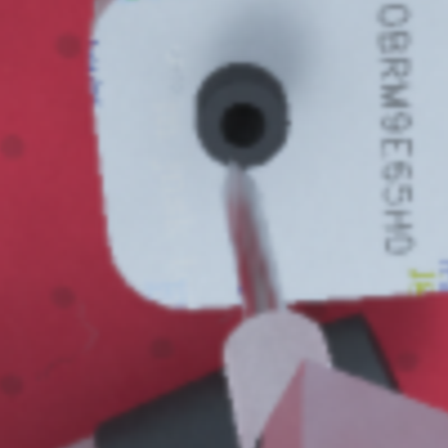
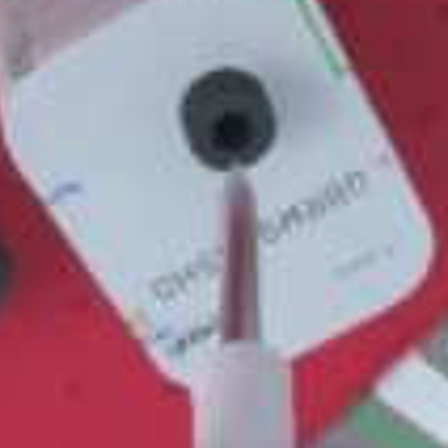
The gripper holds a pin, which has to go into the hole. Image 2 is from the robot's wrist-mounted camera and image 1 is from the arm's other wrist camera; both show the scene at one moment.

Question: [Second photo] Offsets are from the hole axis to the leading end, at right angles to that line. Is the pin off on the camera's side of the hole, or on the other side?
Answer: the camera's side
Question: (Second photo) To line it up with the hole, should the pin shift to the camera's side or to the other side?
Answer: the other side
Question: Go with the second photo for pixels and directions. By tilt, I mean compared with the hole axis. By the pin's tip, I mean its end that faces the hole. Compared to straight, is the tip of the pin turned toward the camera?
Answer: Yes
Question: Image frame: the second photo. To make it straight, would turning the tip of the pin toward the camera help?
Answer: No
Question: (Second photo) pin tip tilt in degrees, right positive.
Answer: 12.4
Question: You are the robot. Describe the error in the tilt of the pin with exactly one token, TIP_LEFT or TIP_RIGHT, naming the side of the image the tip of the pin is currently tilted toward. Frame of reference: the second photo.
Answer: TIP_RIGHT
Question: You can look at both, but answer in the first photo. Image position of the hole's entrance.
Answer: (242, 125)
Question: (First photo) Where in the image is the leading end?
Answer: (232, 159)
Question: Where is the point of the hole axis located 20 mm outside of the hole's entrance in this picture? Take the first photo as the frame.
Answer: (250, 202)
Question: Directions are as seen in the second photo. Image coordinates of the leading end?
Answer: (236, 163)
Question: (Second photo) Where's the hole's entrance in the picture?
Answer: (232, 132)
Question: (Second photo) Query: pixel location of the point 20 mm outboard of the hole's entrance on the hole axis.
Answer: (271, 235)
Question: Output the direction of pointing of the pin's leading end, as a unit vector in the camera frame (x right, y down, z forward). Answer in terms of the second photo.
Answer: [-0.02, -0.81, 0.58]
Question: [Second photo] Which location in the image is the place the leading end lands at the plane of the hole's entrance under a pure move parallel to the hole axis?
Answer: (222, 125)
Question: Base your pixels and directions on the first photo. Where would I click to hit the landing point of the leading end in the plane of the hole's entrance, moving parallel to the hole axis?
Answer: (230, 131)
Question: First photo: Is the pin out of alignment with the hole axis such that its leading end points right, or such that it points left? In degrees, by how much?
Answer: Left, 4.2 degrees
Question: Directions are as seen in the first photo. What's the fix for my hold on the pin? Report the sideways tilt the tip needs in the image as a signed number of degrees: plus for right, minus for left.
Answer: 4.2°
